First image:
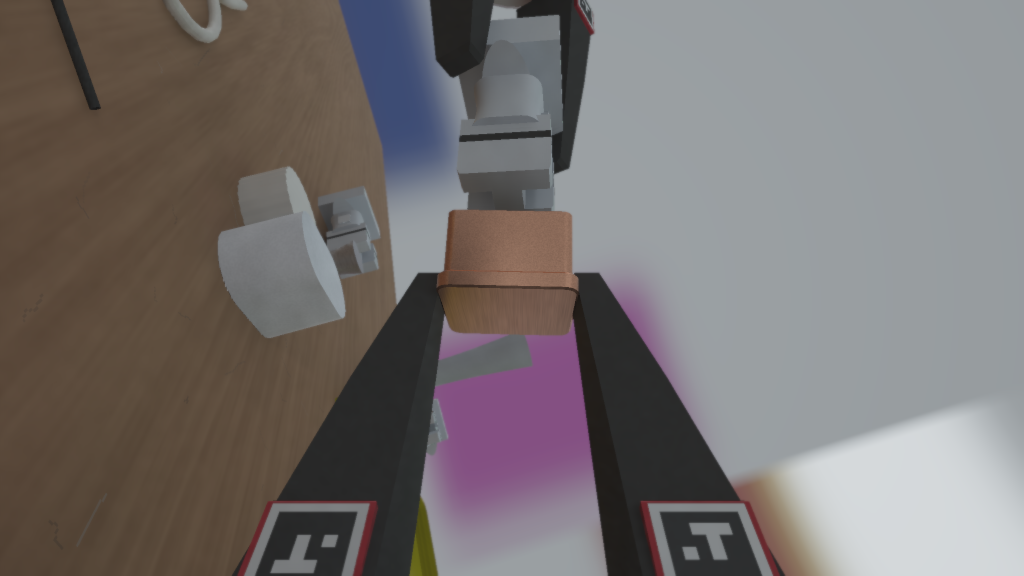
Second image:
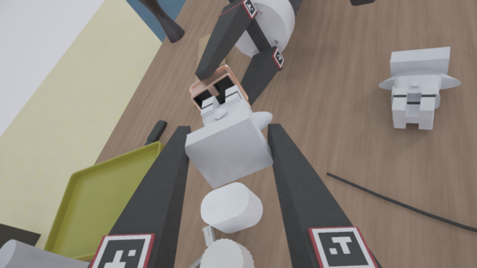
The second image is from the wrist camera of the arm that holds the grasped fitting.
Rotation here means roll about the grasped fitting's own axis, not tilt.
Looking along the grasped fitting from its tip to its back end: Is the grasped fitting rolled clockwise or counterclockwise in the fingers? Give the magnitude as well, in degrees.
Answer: clockwise, 26.4°
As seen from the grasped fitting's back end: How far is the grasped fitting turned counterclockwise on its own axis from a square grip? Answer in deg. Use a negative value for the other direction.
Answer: 26.4
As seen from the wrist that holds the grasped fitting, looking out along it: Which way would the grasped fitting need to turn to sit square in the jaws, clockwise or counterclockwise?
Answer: clockwise
